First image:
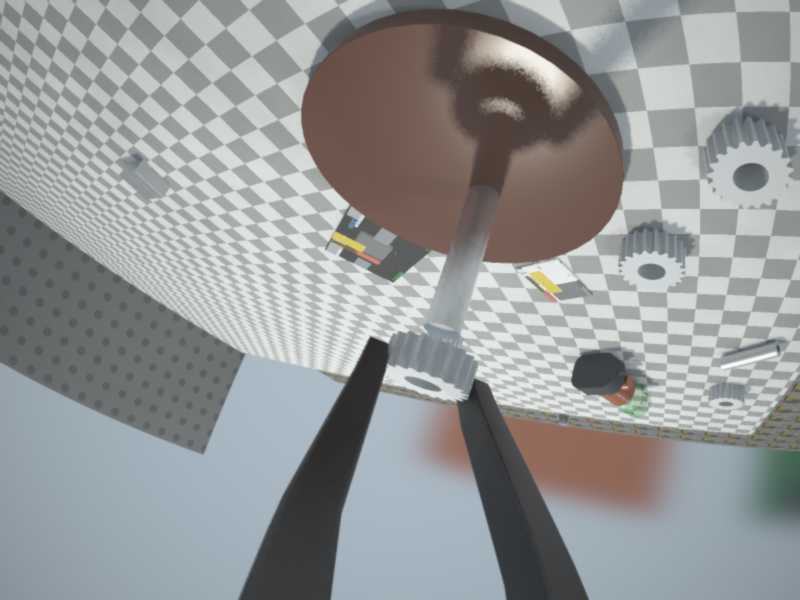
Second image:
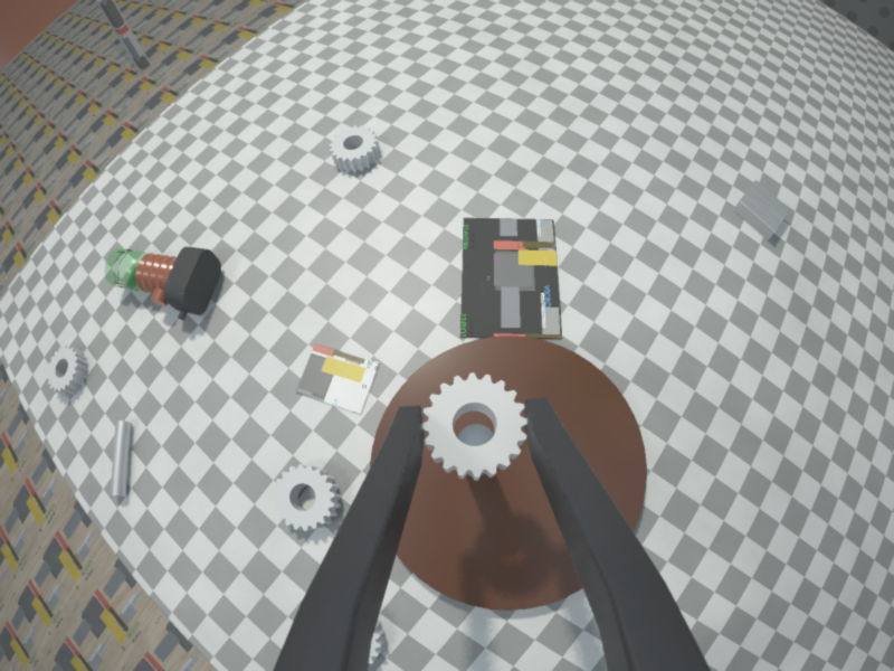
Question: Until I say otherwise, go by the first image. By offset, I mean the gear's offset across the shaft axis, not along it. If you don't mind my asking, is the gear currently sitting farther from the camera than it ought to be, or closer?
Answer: farther

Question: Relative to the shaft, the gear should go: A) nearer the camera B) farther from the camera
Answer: A

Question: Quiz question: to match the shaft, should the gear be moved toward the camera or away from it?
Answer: Toward it
